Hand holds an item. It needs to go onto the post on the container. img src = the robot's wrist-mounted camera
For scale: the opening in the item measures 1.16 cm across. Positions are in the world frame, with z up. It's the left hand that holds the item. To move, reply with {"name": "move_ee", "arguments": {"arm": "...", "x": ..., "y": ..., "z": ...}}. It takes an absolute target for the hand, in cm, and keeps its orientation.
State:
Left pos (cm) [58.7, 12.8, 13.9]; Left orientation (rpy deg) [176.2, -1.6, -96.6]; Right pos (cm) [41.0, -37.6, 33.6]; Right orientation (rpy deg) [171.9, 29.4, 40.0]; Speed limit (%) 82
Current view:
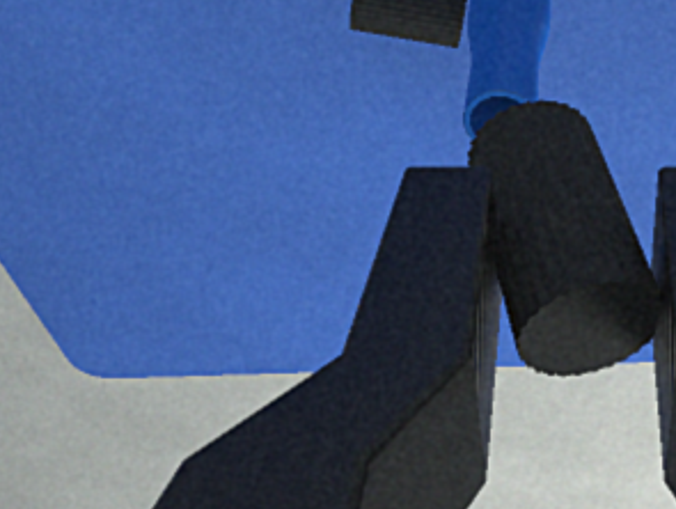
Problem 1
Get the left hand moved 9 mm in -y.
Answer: {"name": "move_ee", "arguments": {"arm": "left", "x": 58.7, "y": 11.9, "z": 13.9}}
